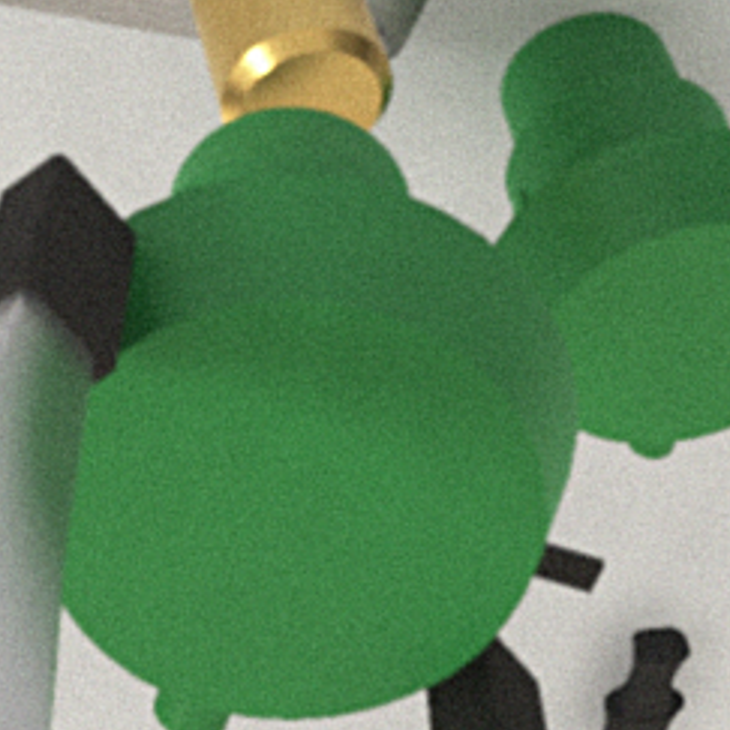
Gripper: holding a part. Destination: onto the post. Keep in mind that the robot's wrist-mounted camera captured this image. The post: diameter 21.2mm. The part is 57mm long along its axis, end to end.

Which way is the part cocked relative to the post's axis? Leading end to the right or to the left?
Right
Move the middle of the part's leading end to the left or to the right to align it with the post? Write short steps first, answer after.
Leading end at [290, 217], post at [311, 107]
Gap along the axis ≈ 15.8 mm
Pushed straight on, it lands at [263, 126]
Its miss has a component of 51.6 px to the left
Scale that way ≈ 8.39 px/mm
Offset = 51.6 / 8.39 = 6.2 mm
=> Right
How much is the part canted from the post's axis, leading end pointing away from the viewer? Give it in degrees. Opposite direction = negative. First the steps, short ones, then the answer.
If it were straight, the part would be seen about 46° from end-on
It's seen about 27° from end-on
Its back end leans 46 - 27 = 19° toward the viewer, so its leading end points away from the viewer
=> +19
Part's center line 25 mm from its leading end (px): [290, 330]
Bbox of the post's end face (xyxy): [240, 51, 381, 161]
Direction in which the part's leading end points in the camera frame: [0.00, -0.44, 0.90]
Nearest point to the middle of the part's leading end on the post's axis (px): [340, 197]
